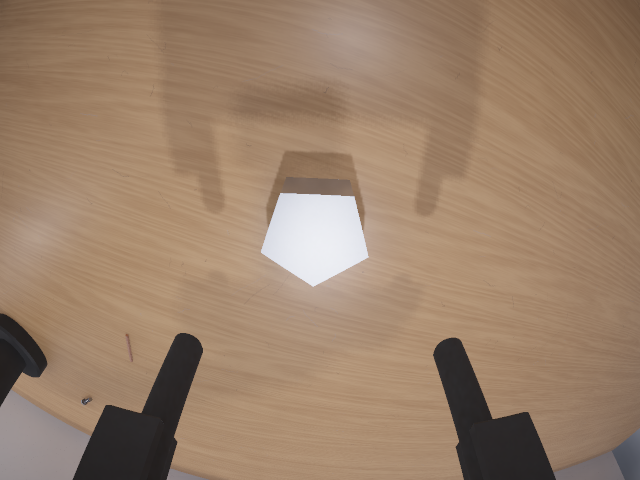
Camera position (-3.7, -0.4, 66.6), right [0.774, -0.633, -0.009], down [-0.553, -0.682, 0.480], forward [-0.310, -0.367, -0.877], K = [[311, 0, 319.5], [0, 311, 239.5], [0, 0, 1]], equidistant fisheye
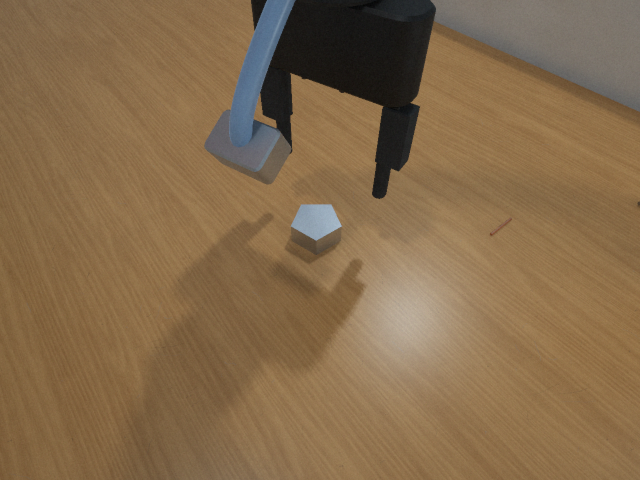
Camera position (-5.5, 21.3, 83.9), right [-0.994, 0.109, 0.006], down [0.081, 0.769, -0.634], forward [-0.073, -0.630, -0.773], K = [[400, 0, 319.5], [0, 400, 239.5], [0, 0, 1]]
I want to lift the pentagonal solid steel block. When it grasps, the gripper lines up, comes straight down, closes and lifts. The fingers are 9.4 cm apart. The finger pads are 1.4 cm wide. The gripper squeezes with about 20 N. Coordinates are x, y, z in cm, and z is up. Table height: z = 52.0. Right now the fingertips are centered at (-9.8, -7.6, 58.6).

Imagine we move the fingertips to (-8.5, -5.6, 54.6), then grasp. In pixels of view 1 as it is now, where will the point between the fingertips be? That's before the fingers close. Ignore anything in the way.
(314, 250)

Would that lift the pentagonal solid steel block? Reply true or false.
false
